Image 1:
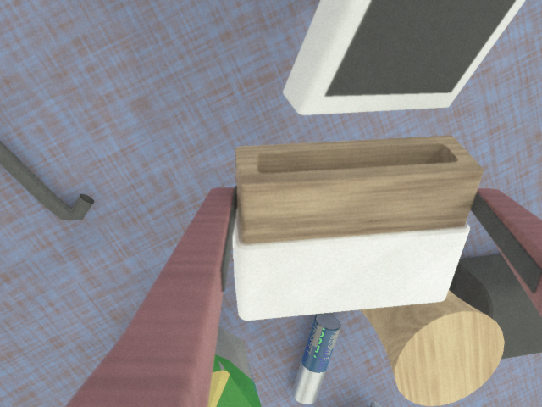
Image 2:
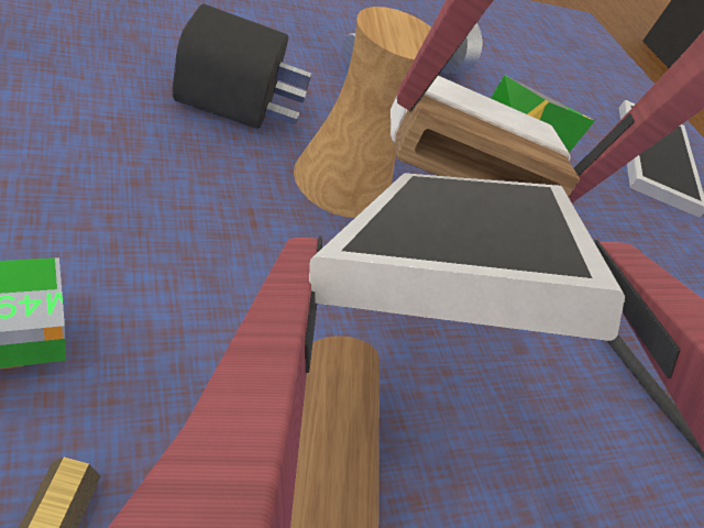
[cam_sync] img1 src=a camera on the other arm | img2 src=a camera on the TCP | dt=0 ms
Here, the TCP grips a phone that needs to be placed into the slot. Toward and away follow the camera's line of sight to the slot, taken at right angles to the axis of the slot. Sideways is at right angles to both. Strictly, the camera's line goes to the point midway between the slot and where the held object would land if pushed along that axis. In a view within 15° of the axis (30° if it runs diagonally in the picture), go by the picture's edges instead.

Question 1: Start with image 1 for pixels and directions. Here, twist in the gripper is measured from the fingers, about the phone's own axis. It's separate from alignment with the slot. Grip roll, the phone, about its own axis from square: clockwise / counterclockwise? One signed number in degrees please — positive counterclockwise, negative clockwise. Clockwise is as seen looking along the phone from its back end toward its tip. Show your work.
Across its tip, its midline runs from [364, 88] to [383, 110]
Square in the fingers, that would run from [364, 88] to [384, 110]
So it's rolled about 2° clockwise
=> -2
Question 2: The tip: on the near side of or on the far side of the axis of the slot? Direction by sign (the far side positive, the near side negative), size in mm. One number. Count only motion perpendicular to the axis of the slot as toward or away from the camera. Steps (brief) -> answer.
Image 1: tip at [374, 99], slot at [356, 157]
Image 2: tip at [479, 192], slot at [488, 168]
Let g be the gap along the axis, d the offset away from image 1's camera, and s the offset to the right in image 1
s ≈ 2.1 mm
In image 1 it looks 15.2 mm out along the axis: 0.86 g + 0.51 d = 15.2
In image 2 it looks -5.3 mm across the axis (right is positive): -0.92 d - 0.39 s = -5.3
Solving: g = 14.8 mm, d = 4.9 mm
=> 4.9
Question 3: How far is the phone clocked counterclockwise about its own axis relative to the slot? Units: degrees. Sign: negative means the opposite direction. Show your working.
Across its tip, its midline runs from [364, 88] to [383, 110]
Matched to the slot, that would run from [369, 89] to [378, 110]
So it's rolled about 22° counterclockwise
=> 22
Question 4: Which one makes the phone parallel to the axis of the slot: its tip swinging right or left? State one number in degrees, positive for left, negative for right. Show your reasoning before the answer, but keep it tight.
Tip at [374, 99]
20 mm back along its center line: [415, 28]
If it were straight, that would be at [387, 18]
The difference has a component of 29.4 px right
At about 4.48 px/mm, that's 29.4 / 4.48 = 6.6 mm
Its back end leans asin(6.6 / 20) = 19° that way, so its tip points left
=> -19
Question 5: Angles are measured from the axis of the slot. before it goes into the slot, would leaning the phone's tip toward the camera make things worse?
no
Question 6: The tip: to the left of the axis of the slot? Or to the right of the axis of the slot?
right
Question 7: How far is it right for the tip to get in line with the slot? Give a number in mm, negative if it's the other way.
-2.1
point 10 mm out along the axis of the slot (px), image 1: [361, 124]
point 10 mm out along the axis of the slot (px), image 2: [492, 180]
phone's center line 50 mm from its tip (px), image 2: [472, 224]
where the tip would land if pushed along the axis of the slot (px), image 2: [473, 173]
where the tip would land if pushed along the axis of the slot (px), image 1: [365, 149]
